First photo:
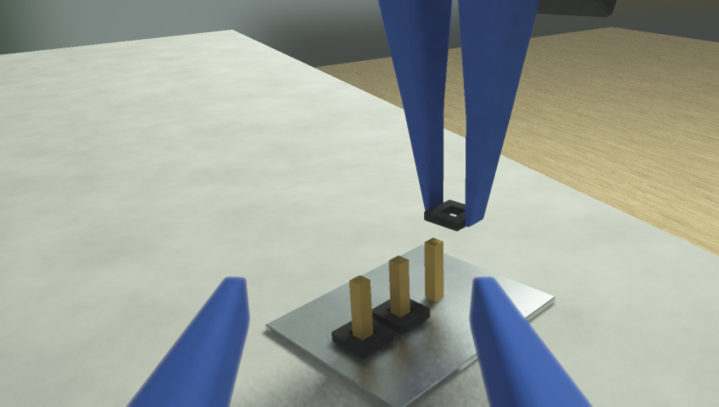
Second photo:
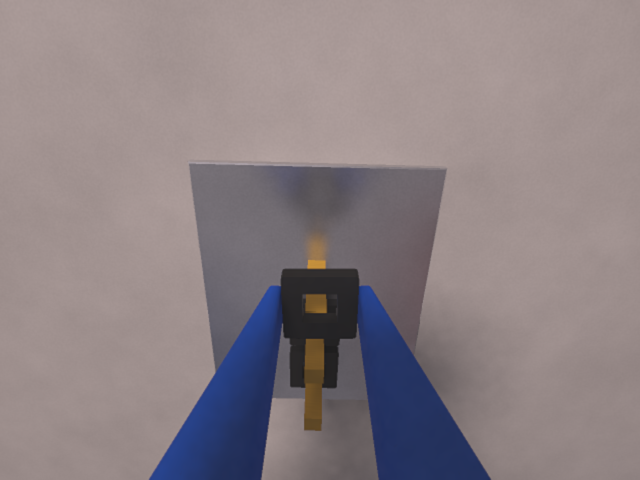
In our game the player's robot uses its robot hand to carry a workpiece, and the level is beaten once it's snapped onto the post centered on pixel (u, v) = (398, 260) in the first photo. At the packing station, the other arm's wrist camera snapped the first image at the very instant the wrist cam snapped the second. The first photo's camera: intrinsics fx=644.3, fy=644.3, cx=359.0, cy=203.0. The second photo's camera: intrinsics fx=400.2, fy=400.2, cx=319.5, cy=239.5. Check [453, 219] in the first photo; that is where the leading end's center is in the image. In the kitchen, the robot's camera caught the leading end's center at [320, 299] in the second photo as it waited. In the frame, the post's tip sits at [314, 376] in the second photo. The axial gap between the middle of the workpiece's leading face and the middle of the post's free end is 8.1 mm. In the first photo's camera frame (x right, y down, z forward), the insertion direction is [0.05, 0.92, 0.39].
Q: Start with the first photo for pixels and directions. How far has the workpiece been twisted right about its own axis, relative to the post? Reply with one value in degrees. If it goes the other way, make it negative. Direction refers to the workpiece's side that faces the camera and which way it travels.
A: 2
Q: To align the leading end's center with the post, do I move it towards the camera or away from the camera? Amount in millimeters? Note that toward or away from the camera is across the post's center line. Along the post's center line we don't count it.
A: Towards, 29.3 mm
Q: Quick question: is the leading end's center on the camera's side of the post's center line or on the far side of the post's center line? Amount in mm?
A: Far side, 29.3 mm
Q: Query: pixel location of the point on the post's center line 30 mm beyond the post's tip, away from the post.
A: [396, 203]
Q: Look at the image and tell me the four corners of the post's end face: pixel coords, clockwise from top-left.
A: [388, 260], [398, 255], [408, 259], [398, 264]
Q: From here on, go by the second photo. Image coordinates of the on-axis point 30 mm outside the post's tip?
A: [312, 454]
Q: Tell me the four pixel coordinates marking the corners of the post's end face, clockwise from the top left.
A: [304, 369], [324, 369], [323, 383], [304, 383]
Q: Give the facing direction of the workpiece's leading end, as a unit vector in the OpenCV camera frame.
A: [0.00, -0.45, 0.89]
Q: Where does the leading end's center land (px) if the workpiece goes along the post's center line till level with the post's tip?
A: [320, 284]
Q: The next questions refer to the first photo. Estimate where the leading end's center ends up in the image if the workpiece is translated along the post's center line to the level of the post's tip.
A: [453, 233]
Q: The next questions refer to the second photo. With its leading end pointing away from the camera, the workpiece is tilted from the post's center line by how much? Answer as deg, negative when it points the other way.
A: 1
